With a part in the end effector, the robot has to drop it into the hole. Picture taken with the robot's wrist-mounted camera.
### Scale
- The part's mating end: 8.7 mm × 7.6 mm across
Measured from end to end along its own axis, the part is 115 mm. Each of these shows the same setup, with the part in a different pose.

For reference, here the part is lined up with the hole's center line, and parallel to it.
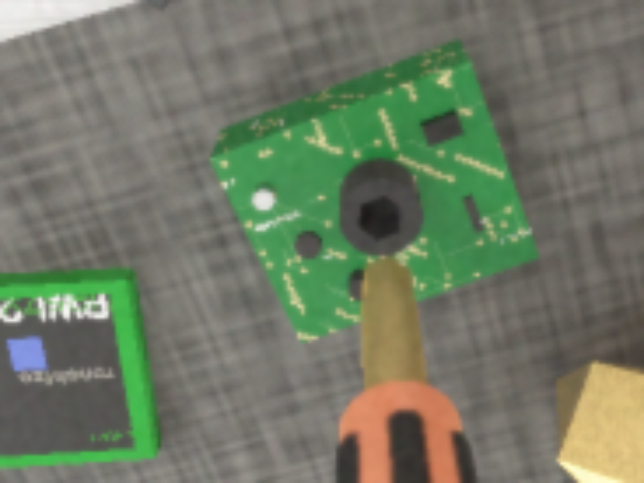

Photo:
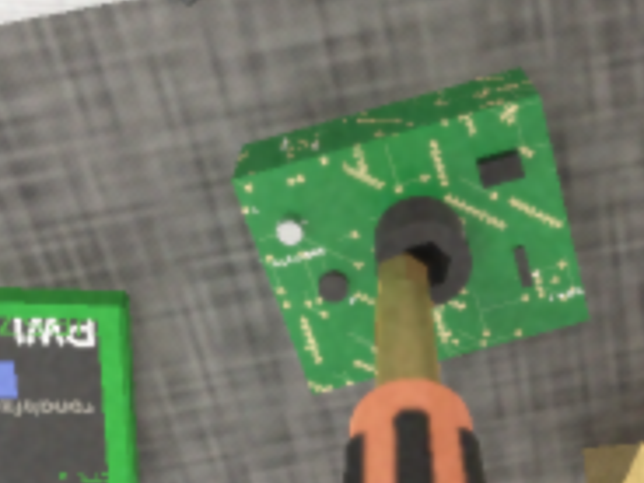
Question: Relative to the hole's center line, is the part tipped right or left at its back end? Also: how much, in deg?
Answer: Left, 2°

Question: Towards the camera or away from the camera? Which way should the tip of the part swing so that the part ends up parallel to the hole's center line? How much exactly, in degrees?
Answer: 0°

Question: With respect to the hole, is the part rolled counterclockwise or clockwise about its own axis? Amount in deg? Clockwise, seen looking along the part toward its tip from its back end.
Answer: Counterclockwise, 9°

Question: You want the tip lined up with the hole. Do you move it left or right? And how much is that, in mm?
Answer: Right, 3.9 mm

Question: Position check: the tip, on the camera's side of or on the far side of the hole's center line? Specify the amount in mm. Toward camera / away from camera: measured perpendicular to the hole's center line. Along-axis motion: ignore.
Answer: Far side, 0.8 mm
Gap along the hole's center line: 0.3 mm

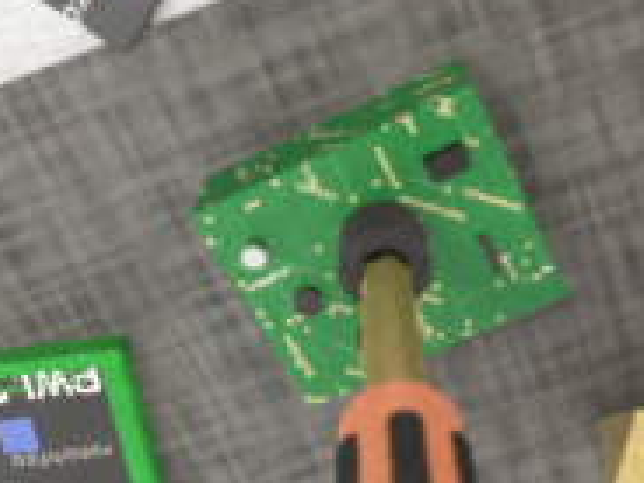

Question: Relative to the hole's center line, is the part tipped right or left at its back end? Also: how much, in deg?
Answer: 0°

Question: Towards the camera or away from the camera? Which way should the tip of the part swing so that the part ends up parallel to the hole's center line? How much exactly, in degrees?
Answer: 0°

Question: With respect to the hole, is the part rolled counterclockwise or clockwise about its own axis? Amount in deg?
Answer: Clockwise, 5°

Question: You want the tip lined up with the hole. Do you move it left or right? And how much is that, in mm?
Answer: 0.0 mm

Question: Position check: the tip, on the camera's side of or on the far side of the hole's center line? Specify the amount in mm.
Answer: 0.0 mm
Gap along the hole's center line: 2.9 mm

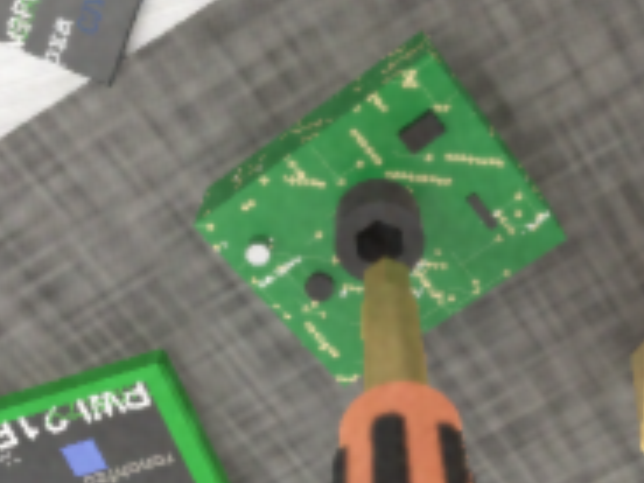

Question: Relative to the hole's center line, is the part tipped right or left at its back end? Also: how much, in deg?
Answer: 0°

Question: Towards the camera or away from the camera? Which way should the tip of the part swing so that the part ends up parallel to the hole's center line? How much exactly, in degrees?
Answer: 0°

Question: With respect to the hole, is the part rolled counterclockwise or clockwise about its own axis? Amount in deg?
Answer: Counterclockwise, 1°

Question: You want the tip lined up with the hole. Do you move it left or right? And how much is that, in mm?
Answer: Left, 0.8 mm

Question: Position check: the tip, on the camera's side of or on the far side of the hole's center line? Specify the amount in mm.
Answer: Far side, 1.5 mm
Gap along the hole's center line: 10.8 mm

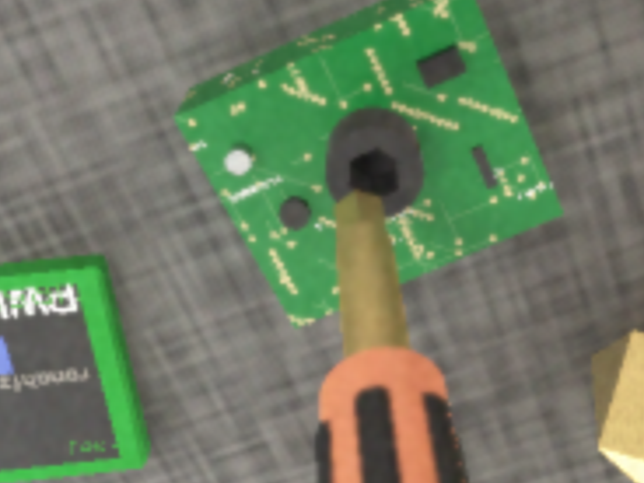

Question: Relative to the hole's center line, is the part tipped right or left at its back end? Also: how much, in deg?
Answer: Right, 3°

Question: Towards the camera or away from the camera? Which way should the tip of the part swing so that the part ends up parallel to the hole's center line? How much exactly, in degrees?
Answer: Away, 9°

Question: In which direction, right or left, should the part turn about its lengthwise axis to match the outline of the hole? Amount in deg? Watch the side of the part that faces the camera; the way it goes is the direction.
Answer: Right, 14°

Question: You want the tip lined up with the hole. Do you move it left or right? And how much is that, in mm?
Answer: Right, 2.9 mm

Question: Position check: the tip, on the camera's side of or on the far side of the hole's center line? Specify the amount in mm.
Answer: Far side, 4.3 mm
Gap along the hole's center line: 4.6 mm
